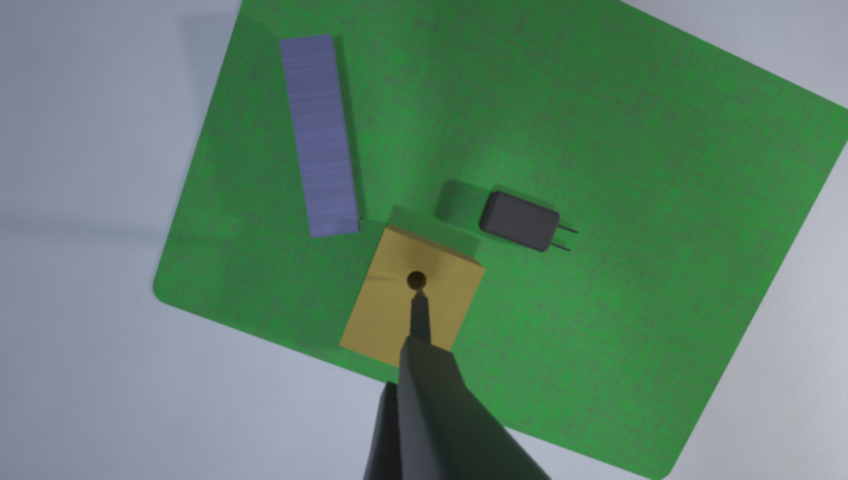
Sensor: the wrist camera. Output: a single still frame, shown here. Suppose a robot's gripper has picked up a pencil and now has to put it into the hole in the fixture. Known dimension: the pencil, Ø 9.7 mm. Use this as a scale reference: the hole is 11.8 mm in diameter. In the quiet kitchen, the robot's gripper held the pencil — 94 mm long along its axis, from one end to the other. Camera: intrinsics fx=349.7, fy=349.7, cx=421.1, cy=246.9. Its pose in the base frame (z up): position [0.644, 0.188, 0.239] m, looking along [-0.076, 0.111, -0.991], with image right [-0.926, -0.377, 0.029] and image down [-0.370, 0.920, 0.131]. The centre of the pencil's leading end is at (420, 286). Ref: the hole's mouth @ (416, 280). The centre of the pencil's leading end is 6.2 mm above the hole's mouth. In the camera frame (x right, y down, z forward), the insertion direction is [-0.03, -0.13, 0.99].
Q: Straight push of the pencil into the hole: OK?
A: Not yet. Swing the pencil's tail end 8° toward the top of the picture, pivoting on its leading end. Move the pencil 1.8 mm to the left and 1.6 mm toward the top of the picture. Then slide it straight in.

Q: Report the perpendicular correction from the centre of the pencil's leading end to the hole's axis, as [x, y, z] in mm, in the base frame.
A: [2.3, -0.8, 0.0]

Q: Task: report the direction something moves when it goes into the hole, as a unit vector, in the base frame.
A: [0.00, 0.00, -1.00]

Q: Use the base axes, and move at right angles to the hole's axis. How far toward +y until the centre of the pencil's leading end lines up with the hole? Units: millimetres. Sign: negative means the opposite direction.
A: -0.8

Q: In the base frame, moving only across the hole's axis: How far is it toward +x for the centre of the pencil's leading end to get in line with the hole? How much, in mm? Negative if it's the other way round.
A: 2.3

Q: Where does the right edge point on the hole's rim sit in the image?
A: (426, 280)

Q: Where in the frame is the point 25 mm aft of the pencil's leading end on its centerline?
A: (420, 304)

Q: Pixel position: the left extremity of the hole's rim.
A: (406, 280)

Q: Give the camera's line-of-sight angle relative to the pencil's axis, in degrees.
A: 22

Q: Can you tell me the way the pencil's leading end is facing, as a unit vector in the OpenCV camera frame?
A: [-0.01, -0.26, 0.96]

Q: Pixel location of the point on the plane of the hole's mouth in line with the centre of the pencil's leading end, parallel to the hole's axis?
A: (419, 283)

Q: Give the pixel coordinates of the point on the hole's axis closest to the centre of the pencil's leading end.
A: (416, 283)
